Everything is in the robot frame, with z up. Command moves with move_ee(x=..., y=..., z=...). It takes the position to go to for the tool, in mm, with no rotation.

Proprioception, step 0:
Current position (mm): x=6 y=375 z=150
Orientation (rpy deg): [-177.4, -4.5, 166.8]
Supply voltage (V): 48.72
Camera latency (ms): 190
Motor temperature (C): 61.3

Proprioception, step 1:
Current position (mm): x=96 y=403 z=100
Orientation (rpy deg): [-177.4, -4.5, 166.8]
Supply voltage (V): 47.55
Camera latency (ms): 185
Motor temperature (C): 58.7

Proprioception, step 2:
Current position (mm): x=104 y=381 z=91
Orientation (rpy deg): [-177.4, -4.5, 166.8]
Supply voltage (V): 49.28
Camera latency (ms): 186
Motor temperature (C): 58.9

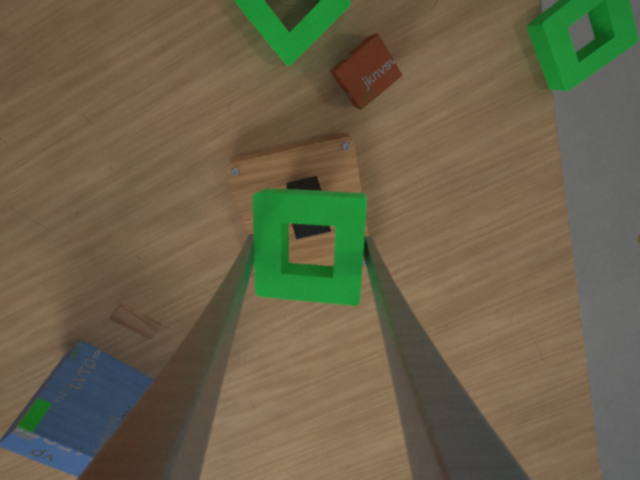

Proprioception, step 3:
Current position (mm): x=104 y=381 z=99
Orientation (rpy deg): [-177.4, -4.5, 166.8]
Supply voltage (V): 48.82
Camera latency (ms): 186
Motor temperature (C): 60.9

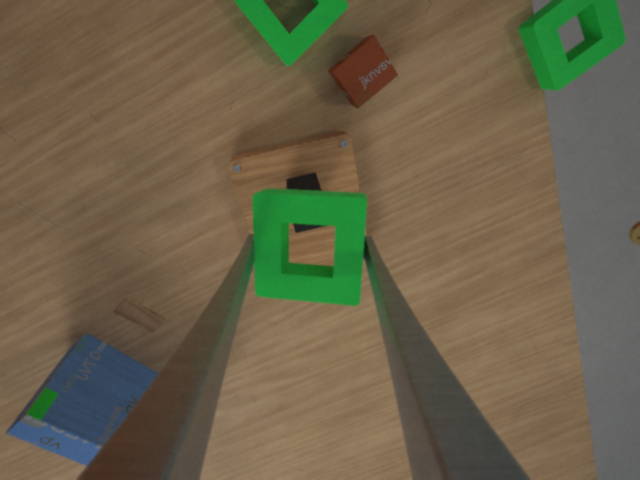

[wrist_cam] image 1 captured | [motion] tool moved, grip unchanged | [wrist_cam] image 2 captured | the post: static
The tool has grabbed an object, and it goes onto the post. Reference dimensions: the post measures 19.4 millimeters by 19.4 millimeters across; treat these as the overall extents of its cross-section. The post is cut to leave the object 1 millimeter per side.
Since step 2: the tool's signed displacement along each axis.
x=0 y=0 z=8
